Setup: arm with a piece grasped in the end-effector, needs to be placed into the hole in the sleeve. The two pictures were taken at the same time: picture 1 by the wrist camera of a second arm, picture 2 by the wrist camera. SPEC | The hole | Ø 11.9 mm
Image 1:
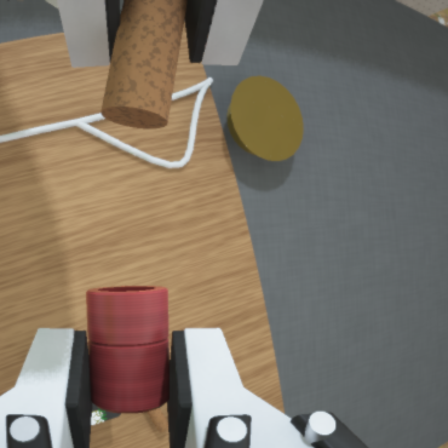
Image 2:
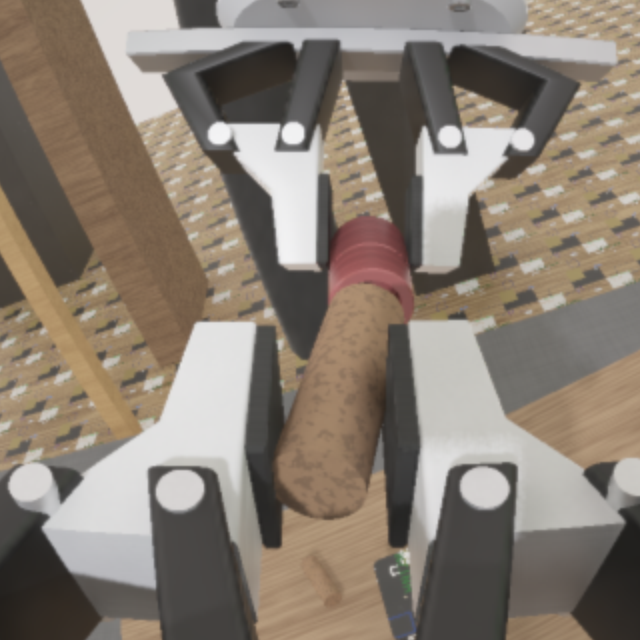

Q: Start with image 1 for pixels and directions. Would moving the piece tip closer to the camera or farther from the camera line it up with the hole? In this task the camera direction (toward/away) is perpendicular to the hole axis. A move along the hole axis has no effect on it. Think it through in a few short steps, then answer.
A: Image 1: leading end at (134, 118), hole at (126, 288)
Image 2: leading end at (366, 316), hole at (371, 306)
Let g be the gap along the axis, d the offset away from image 1's camera, and s the offset to the right in image 1
s ≈ 2.3 mm
In image 1 it looks 28.3 mm out along the axis: 1.0 g + 0.08 d = 28.3
In image 2 it looks 1.4 mm out along the axis: 0.55 g + 0.84 d - 0.07 s = 1.4
Solving: g = 29.7 mm, d = -17.6 mm
So: Farther
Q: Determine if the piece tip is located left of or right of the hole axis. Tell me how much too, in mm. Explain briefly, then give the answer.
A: Leading end at (134, 118), hole at (126, 288)
Gap along the axis ≈ 29.9 mm
Pushed straight in, it lands at (139, 297)
Its miss has a component of 12.4 px right
Scale that way ≈ 5.44 px/mm
Offset = 12.4 / 5.44 = 2.3 mm
So: Right, 2.3 mm
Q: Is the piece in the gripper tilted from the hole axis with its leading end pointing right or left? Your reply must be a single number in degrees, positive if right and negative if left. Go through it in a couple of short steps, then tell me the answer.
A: Leading end at (134, 118)
20 mm back along its center line: (152, 18)
If it were straight, that would be at (130, 16)
The difference has a component of 21.6 px right
At about 5.64 px/mm, that's 21.6 / 5.64 = 3.8 mm
Its tail end leans asin(3.8 / 20) = 11° that way, so its leading end points left
So: -11
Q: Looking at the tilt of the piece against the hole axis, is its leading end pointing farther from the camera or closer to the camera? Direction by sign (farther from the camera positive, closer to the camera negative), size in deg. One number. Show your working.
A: If it were straight, the piece would be seen about 107° from end-on
It's seen about 107° from end-on
Its tail end leans 107 - 107 = 0°
So: 0
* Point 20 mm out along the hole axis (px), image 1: (123, 190)
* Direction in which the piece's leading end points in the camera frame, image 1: [-0.16, 0.98, 0.08]
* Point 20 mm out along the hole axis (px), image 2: (376, 369)
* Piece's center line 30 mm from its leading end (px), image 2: (324, 460)
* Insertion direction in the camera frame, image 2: [-0.02, -0.51, 0.86]
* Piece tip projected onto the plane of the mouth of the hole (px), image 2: (361, 224)
